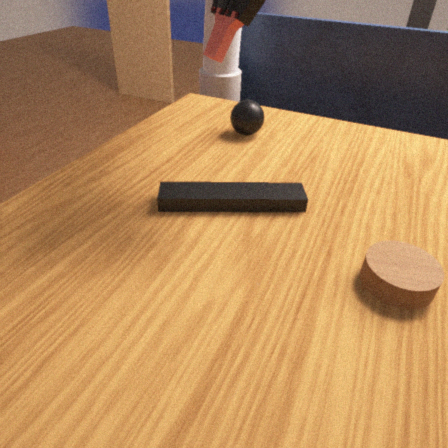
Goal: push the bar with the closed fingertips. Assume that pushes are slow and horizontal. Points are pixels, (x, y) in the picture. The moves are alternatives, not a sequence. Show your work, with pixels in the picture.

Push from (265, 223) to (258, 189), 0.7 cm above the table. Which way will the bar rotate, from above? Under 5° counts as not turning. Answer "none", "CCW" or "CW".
Center of mass: (232, 196)
Looking along the push, its line passes 3.2 cm right of the center of mass.
Pushing on the right turns it counterclockwise.
Answer: CCW

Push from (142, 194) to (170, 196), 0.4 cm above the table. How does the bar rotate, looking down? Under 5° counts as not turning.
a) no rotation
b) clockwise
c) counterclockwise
Center of mass: (232, 196)
Looking along the push, its line passes 0.1 cm right of the center of mass.
That leaves almost no lever to turn it.
Answer: a

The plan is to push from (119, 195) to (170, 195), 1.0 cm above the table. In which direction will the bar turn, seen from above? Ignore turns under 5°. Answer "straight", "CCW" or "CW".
Center of mass: (232, 196)
The line of the push goes through the center of mass.
That leaves almost no lever to turn it.
Answer: straight
